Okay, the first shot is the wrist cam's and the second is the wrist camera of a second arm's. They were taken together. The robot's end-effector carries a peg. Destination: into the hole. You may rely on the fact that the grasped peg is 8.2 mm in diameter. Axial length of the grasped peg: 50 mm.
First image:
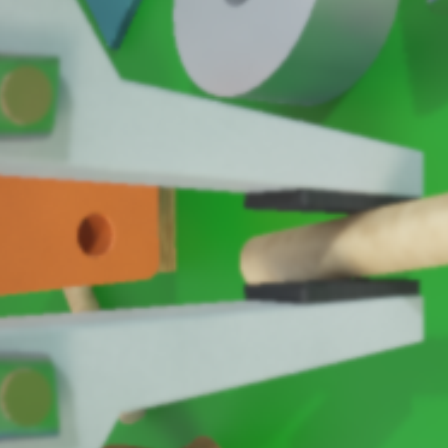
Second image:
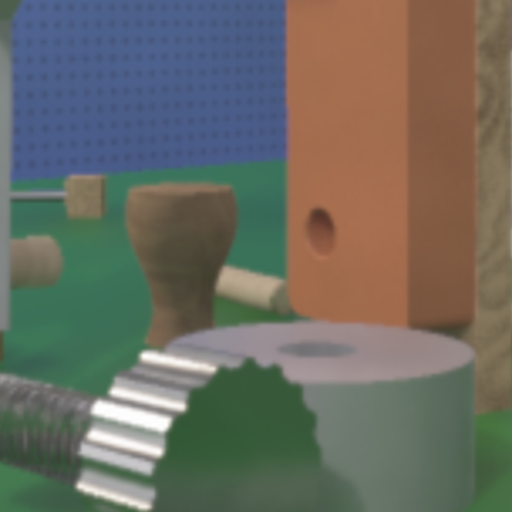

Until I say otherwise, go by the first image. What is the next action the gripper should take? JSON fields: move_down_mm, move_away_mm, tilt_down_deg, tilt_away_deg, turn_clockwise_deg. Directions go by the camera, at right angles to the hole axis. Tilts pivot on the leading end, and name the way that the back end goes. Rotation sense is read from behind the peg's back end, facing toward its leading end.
{"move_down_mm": -3.1, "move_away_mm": -1.6, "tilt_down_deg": 9, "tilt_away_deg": 4, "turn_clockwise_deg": 0}
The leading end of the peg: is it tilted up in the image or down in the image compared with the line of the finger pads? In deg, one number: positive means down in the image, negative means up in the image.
7.1
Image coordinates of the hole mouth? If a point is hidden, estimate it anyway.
(96, 235)
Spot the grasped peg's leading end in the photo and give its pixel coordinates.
(259, 263)
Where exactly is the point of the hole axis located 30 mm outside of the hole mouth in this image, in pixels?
(172, 238)
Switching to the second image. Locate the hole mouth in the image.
(319, 233)
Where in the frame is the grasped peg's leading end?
(50, 262)
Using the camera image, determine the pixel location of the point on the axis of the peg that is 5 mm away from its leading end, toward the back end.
(25, 263)
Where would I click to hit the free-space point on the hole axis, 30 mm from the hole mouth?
(177, 246)
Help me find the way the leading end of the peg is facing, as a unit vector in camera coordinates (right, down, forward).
[0.79, -0.01, 0.61]
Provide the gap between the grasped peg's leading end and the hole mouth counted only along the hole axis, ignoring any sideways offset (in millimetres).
52.8
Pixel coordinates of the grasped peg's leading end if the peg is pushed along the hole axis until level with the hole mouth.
(309, 238)
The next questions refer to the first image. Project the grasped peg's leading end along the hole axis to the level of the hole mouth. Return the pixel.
(101, 251)
